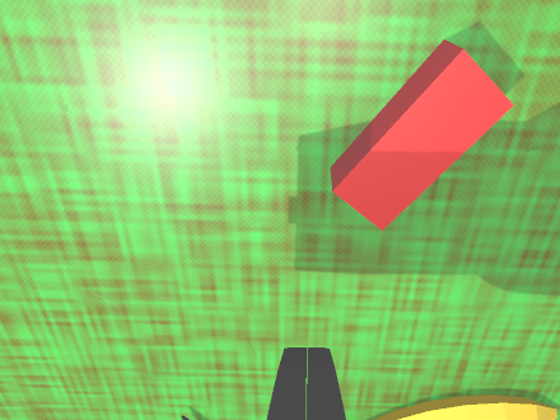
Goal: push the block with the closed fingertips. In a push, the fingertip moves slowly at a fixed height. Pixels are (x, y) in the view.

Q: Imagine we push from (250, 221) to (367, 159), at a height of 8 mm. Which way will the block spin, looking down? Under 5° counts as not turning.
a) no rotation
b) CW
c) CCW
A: a
